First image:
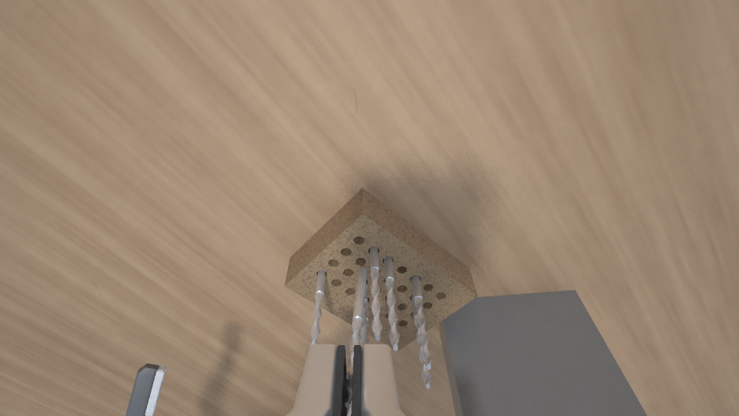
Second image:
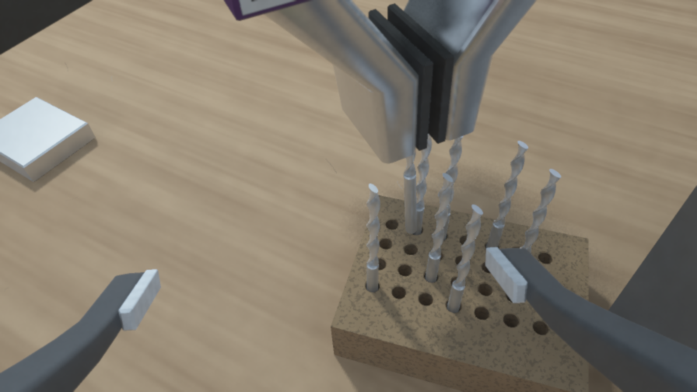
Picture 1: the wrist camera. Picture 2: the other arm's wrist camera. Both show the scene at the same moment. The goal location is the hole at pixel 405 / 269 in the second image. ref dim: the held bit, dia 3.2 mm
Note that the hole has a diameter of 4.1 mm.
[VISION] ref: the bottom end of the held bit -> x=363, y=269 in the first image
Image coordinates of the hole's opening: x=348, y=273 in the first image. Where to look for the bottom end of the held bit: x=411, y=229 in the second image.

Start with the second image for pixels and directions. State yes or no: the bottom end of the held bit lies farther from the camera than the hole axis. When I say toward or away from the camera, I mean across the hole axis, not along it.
Yes
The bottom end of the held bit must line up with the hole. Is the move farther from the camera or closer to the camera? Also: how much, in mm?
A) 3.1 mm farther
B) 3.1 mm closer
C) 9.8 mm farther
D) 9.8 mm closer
D
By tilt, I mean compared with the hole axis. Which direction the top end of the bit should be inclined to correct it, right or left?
It should be inclined to the right.
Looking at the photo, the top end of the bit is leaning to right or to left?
left
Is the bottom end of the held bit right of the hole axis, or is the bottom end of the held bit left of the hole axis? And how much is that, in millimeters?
Right, 0.6 mm
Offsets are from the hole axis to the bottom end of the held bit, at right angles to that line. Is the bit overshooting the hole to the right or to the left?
right
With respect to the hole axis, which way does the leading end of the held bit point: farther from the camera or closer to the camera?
Farther
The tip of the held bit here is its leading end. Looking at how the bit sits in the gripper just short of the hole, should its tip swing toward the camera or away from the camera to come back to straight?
Its tip should swing 3° toward the camera.
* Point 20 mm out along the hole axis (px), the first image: x=347, y=310
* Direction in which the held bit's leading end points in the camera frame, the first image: [0.07, -0.57, 0.82]
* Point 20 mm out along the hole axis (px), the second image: x=409, y=227
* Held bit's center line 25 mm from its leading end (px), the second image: x=409, y=173
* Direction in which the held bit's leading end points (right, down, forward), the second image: [0.11, 0.63, 0.77]
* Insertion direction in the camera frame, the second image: [0.03, 0.66, 0.75]
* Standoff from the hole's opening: 6.5 mm
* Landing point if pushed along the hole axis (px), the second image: x=409, y=242
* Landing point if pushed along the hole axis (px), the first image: x=362, y=258
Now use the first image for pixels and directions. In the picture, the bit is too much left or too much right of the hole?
Too much right
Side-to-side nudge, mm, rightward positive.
-5.8 mm
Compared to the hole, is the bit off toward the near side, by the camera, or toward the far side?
Toward the near side, 7.9 mm.
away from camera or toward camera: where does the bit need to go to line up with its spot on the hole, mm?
away from camera, 7.9 mm
